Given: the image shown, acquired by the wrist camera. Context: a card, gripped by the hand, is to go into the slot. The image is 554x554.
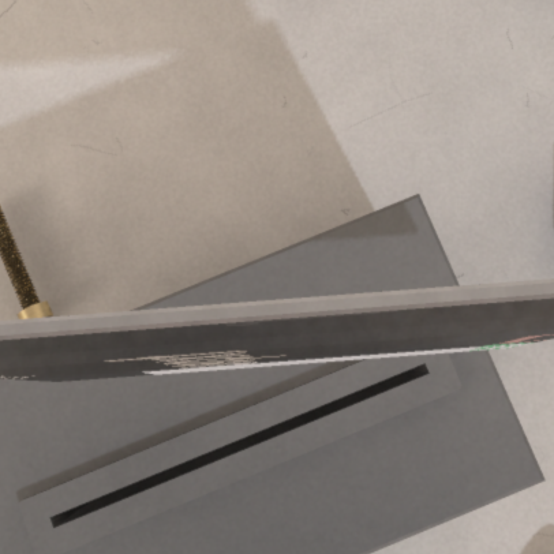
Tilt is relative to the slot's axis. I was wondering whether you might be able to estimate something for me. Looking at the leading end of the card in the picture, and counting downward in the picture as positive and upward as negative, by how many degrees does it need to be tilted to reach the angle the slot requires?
-2°
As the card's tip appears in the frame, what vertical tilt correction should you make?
Tip tilted up
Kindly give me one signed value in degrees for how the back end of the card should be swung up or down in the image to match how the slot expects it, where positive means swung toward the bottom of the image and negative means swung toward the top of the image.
+2°
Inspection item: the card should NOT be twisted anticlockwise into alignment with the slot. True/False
False
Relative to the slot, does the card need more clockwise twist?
No.
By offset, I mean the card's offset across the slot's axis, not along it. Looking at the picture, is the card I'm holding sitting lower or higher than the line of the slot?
higher
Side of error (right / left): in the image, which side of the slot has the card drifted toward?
Right
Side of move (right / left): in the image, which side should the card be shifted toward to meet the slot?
Left
